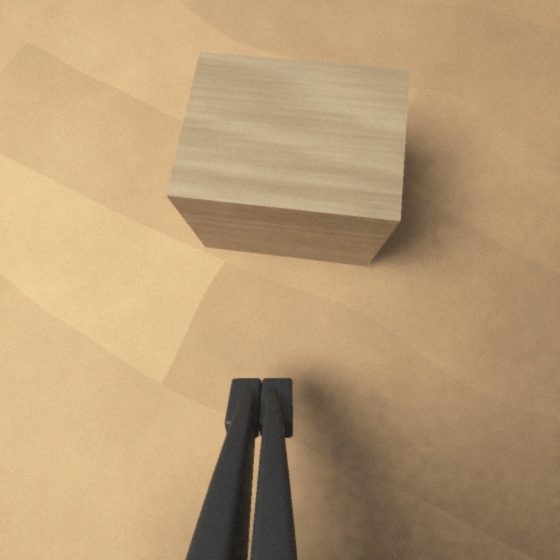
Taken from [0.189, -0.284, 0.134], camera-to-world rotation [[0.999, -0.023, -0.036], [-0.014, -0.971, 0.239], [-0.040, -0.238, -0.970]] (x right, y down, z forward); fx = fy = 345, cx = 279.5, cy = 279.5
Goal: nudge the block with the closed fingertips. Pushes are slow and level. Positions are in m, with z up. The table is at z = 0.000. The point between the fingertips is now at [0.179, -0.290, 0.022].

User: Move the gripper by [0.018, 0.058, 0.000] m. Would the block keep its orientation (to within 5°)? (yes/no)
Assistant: no

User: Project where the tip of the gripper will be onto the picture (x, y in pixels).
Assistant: [313, 210]

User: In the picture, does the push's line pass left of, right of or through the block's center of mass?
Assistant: Right of it

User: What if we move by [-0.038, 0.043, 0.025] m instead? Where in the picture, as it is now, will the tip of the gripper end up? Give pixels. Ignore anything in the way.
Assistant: [115, 228]

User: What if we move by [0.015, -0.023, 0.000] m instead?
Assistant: [313, 466]
